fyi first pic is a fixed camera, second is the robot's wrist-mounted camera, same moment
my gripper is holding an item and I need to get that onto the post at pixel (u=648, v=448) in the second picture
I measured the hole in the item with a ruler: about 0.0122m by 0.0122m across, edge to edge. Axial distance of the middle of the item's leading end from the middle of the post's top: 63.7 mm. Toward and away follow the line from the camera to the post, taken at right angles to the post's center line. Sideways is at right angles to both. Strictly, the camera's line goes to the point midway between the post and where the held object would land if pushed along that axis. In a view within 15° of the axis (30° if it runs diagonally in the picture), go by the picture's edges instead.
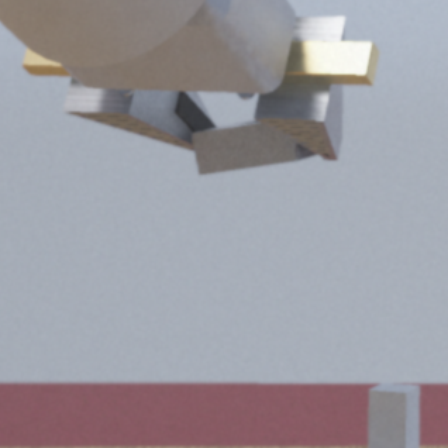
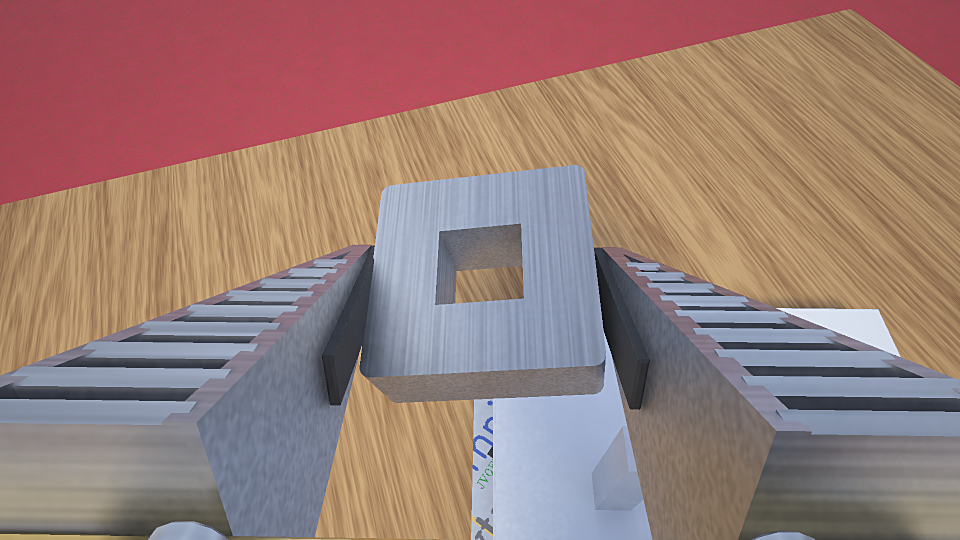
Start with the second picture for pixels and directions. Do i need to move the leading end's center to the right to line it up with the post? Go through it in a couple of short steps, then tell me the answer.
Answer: Leading end at (492, 301), post at (648, 448)
Gap along the axis ≈ 63.7 mm
Pushed straight on, it lands at (488, 429)
Its miss has a component of 154.6 px to the left
Scale that way ≈ 4.06 px/mm
Offset = 154.6 / 4.06 = 38.1 mm
Final answer: yes
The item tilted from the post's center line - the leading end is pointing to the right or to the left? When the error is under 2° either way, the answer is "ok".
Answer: right
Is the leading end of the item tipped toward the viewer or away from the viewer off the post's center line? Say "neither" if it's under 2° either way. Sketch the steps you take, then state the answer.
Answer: Leading end at (492, 301)
10 mm back along its center line: (481, 270)
If it were straight, that would be at (493, 265)
The difference has a component of 8.7 px toward the viewer
At about 5.93 px/mm, that's 8.7 / 5.93 = 1.5 mm
Its back end leans asin(1.5 / 10) = 9° that way, so its leading end points away from the viewer
Final answer: away
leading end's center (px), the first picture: (271, 161)
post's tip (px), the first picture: (394, 387)
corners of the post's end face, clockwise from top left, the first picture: (368, 389), (382, 382), (419, 385), (406, 392)
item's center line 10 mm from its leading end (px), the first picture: (264, 127)
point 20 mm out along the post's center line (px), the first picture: (395, 319)
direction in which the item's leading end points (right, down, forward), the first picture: [0.16, 0.97, 0.18]
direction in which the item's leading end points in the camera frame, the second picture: [0.18, 0.50, 0.85]
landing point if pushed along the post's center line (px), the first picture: (271, 375)
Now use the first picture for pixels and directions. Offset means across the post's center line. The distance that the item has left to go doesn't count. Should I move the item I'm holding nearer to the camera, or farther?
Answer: I should move it nearer.
